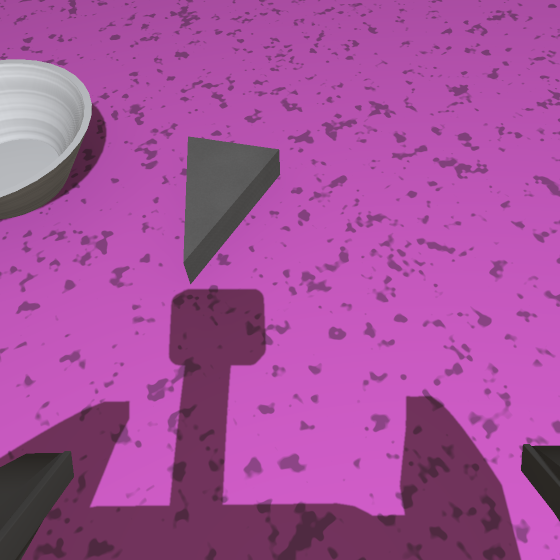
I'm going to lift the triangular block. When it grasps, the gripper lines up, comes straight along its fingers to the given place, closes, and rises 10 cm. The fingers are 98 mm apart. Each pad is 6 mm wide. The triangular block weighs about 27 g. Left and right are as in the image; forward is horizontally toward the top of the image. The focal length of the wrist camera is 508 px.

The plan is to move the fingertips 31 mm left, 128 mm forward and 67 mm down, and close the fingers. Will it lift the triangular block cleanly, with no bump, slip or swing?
Yes

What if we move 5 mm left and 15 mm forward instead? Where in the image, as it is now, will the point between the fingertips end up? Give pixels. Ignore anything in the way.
[274, 395]

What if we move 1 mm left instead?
[288, 460]

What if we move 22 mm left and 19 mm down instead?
[208, 479]

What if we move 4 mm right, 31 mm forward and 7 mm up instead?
[309, 319]
